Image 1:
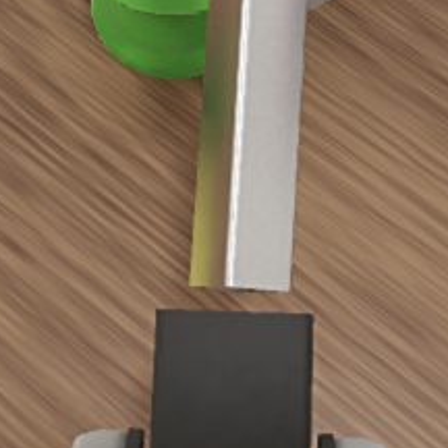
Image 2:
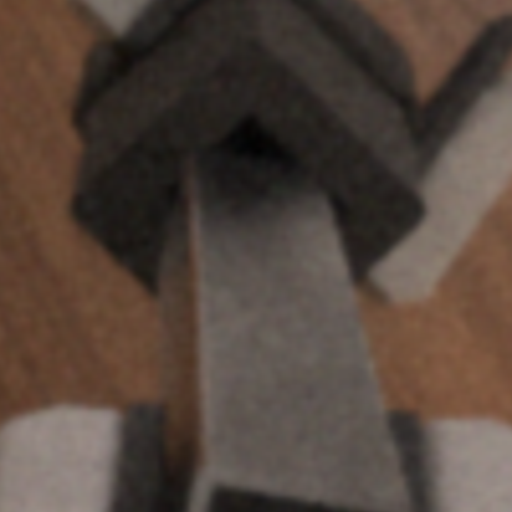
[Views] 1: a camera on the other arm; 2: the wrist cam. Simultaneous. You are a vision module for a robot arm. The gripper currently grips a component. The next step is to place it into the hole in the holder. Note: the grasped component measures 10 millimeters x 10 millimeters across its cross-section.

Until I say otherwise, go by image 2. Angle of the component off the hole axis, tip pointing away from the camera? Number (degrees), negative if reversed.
5
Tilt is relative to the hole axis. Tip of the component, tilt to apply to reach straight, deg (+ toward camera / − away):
5°
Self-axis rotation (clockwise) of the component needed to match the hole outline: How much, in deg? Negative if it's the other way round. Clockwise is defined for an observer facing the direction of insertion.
33
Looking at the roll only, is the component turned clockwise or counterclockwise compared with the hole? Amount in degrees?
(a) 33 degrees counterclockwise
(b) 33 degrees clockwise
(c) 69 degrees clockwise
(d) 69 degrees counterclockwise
a
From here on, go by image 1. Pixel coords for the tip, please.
(239, 289)
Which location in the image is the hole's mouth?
(234, 318)
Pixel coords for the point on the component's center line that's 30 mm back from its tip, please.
(253, 65)
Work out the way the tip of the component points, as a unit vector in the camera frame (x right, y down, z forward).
[-0.06, 0.99, -0.09]
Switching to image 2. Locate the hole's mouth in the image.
(248, 210)
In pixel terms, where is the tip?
(241, 226)
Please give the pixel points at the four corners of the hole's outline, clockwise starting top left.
(143, 210), (249, 111), (352, 211), (247, 308)
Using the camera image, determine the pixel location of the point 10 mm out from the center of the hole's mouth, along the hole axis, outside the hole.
(248, 262)
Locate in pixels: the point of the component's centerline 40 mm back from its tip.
(266, 437)
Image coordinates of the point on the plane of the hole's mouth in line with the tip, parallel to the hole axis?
(241, 207)
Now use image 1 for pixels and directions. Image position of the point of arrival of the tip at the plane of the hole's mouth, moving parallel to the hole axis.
(238, 318)
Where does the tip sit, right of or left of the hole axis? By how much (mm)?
Right, 1 mm
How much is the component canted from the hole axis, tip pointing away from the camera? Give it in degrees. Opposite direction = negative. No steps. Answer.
5
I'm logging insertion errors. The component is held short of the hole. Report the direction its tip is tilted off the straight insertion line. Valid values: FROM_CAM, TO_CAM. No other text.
FROM_CAM
